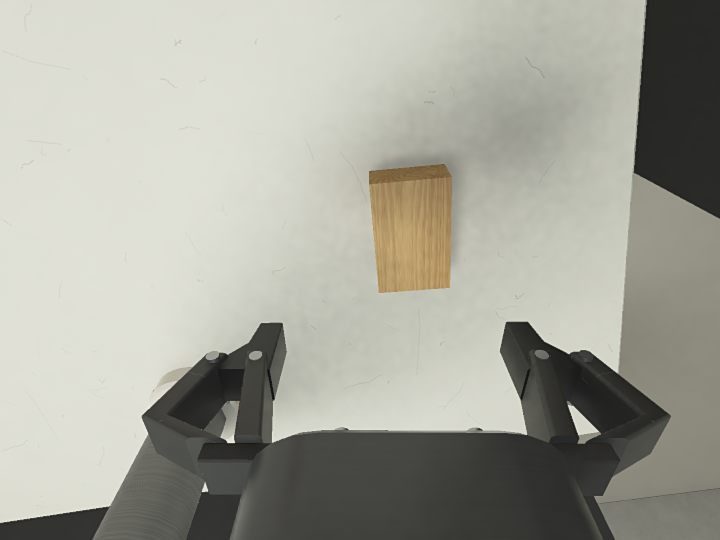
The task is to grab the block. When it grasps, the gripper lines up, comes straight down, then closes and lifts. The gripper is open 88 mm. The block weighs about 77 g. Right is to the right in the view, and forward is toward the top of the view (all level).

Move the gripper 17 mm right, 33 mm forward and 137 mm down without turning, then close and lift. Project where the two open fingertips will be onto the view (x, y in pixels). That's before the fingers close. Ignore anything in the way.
[341, 162] and [476, 160]

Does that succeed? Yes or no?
No
